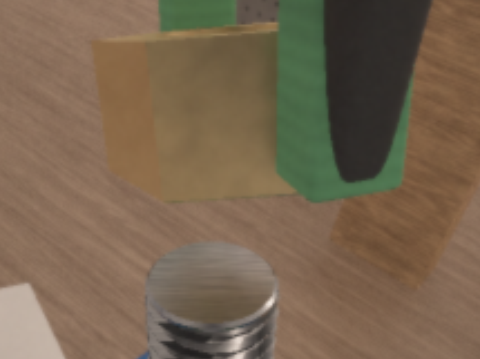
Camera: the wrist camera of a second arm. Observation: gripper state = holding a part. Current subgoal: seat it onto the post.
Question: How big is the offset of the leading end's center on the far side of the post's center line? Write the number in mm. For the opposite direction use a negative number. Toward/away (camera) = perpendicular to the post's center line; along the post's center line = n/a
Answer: 2.4

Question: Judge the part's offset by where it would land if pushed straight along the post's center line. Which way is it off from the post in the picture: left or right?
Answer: Right

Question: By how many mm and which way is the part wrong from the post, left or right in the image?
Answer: 4.4 mm right

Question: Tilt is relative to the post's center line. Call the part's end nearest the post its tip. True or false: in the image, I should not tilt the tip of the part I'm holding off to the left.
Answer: False

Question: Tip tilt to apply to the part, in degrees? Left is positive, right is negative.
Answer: +6°

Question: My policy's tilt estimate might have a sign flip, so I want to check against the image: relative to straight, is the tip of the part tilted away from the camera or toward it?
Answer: The tip is tilted toward the camera.
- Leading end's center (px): (248, 162)
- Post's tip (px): (212, 279)
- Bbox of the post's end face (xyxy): [148, 241, 274, 323]
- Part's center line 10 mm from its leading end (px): (243, 86)
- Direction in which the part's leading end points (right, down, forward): [0.08, 0.95, 0.30]
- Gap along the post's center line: 17.9 mm
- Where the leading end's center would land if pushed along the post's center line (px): (242, 269)
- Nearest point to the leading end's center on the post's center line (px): (213, 170)
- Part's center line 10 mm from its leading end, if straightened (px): (251, 91)
